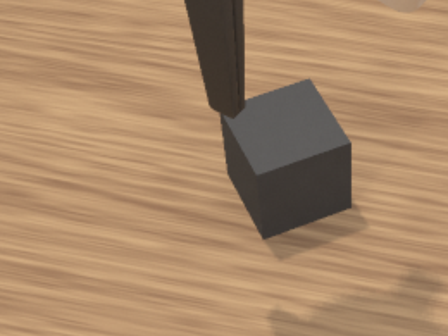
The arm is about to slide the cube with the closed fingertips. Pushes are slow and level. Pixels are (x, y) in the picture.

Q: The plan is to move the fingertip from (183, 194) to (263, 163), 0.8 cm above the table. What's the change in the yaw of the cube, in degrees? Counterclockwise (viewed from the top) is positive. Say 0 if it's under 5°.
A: -23
